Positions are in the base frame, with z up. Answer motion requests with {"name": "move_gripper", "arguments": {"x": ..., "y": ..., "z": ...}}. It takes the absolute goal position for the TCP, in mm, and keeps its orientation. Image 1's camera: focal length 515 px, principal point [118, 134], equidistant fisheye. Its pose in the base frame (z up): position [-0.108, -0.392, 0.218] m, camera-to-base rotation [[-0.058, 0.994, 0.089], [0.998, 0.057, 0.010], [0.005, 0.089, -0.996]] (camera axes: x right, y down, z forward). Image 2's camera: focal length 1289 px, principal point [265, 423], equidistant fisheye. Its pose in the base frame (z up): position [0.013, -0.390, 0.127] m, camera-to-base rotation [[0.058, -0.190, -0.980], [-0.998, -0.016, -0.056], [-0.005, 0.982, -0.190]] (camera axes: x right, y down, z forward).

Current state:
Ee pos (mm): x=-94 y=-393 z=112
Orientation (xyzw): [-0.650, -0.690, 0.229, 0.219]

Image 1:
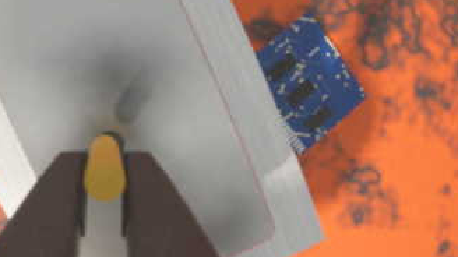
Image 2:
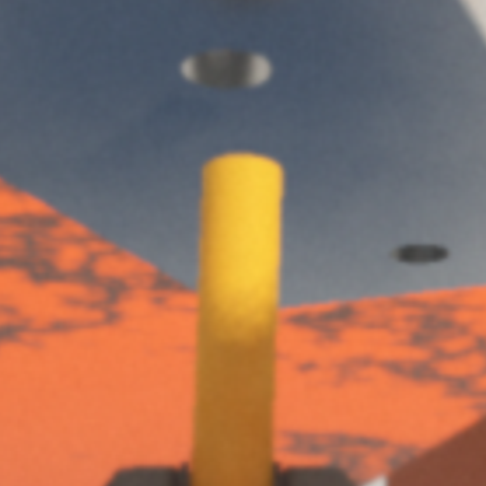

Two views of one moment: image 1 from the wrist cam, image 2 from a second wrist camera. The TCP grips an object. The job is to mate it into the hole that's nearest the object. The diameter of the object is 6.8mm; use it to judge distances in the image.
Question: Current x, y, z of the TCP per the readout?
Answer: x=-94 y=-393 z=112
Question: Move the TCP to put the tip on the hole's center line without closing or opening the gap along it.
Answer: {"name": "move_gripper", "arguments": {"x": -94, "y": -392, "z": 112}}
